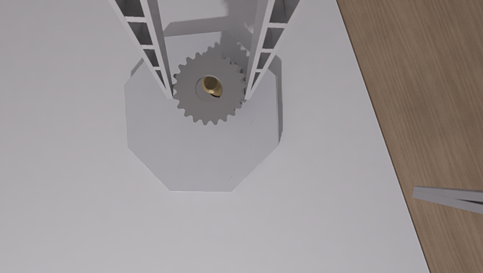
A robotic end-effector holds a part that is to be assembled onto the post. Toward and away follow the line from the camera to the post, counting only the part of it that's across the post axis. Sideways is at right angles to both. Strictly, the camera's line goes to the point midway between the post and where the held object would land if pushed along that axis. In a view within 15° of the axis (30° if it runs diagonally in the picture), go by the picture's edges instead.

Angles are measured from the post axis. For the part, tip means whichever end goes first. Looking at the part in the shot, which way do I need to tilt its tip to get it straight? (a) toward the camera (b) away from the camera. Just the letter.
a
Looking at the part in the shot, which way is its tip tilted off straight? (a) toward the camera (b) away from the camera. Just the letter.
b
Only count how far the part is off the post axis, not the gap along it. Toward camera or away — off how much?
5 mm toward the camera.
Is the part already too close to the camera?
Yes
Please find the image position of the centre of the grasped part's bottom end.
[209, 89]
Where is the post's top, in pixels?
[210, 82]
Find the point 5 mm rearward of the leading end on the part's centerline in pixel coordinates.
[209, 89]
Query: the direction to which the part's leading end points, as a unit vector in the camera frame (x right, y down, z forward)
[-0.12, -0.13, 0.99]
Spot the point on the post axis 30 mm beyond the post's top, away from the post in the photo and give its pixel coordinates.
[193, 74]
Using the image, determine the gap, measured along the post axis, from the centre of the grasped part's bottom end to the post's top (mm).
11
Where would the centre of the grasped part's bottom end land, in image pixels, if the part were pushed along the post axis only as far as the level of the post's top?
[214, 91]
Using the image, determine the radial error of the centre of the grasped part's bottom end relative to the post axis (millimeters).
7
